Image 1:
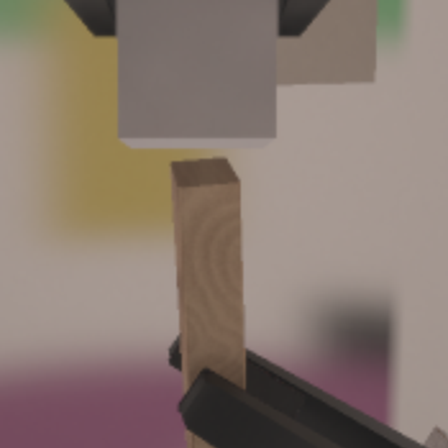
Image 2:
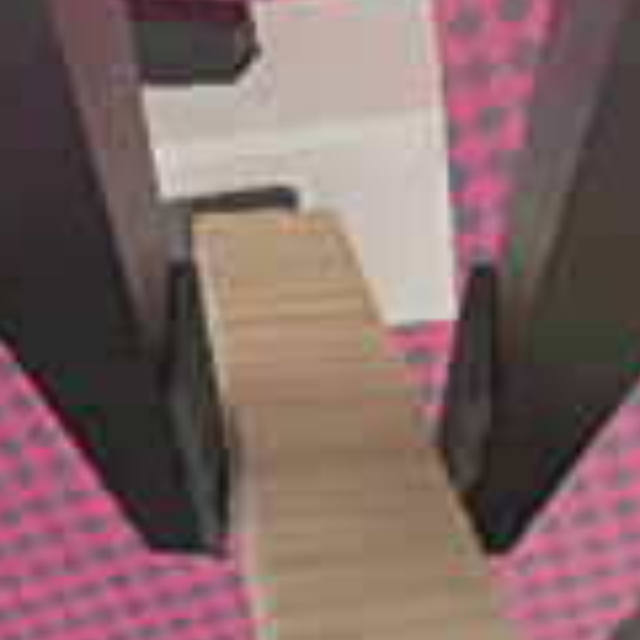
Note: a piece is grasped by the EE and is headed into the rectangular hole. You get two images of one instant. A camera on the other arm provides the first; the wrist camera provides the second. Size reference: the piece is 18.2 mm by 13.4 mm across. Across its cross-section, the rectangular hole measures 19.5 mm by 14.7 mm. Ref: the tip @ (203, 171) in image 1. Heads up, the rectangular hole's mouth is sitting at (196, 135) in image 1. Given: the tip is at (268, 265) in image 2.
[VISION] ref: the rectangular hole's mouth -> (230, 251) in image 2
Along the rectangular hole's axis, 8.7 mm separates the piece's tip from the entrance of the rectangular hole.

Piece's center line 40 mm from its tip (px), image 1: (210, 331)
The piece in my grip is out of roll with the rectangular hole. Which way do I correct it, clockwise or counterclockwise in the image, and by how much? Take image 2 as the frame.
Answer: Counterclockwise, by 8°.
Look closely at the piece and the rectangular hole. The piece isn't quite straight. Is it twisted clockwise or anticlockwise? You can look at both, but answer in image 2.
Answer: clockwise
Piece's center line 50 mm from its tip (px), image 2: (323, 457)
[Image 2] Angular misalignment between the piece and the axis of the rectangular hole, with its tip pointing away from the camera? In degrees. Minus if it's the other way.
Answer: 5
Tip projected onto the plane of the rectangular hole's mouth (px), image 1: (203, 132)
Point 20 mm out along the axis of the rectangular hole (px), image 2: (218, 323)
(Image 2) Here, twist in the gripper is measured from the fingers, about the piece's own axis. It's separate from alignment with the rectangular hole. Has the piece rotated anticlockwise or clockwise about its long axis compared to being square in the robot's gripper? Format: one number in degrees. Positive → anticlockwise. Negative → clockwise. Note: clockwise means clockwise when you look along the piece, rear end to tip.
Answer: 0
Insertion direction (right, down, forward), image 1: [0.00, -1.00, -0.09]
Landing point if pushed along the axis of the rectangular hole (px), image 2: (271, 235)
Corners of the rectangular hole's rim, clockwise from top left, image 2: (146, 204), (295, 187), (310, 296), (169, 311)
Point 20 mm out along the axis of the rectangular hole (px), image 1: (196, 227)
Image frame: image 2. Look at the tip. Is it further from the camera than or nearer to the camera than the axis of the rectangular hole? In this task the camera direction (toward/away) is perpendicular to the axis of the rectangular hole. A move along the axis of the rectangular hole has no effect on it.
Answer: Nearer
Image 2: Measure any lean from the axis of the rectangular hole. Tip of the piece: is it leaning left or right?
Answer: Left.
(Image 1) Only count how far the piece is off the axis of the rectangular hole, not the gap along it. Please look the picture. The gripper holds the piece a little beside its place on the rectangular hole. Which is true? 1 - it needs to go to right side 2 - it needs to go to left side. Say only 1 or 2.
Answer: 2
